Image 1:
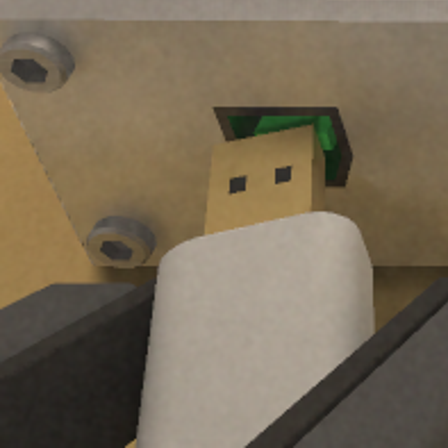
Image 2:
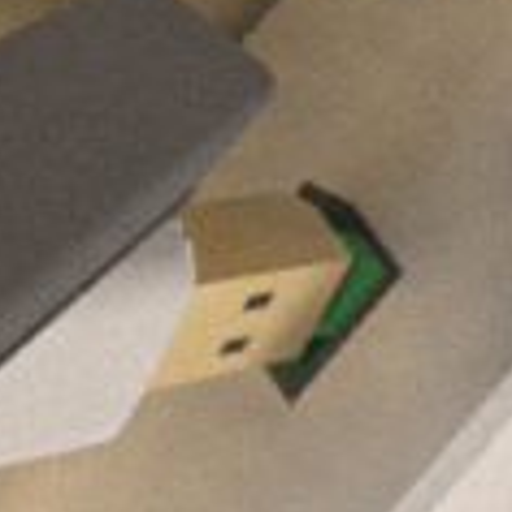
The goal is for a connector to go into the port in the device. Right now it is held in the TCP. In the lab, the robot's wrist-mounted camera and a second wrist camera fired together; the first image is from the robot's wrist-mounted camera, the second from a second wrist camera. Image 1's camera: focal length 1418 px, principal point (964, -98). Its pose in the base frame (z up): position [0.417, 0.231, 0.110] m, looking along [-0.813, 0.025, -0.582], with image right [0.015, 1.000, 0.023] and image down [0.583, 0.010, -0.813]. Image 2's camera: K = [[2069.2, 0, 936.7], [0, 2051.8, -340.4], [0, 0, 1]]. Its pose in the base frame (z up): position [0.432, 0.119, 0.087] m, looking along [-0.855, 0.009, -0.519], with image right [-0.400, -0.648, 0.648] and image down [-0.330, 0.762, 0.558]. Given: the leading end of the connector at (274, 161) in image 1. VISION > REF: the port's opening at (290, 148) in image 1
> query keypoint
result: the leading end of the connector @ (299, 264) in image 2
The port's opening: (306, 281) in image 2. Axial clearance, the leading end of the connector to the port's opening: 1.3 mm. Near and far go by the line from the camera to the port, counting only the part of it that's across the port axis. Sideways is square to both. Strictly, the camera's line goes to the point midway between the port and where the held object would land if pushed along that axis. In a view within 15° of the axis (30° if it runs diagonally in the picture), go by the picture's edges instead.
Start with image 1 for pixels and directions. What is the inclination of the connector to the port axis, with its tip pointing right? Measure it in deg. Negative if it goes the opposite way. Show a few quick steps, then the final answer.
Tip at (274, 161)
20 mm back along its center line: (265, 344)
If it were straight, that would be at (177, 352)
The difference has a component of 75.9 px right
At about 13.78 px/mm, that's 75.9 / 13.78 = 5.5 mm
Its rear end leans asin(5.5 / 20) = 16° that way, so its tip points left
Answer: -16
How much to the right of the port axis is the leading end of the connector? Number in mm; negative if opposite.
-0.6
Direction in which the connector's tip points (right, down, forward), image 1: [-0.33, -0.57, 0.75]
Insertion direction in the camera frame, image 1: [-0.02, -0.58, 0.81]
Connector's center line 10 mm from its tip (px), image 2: (152, 290)
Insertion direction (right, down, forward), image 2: [0.40, 0.33, 0.85]
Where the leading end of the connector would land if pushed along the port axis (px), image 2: (313, 266)
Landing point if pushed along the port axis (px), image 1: (280, 150)
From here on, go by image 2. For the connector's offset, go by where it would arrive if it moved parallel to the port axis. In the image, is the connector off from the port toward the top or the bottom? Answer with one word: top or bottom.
top
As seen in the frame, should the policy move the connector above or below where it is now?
Below
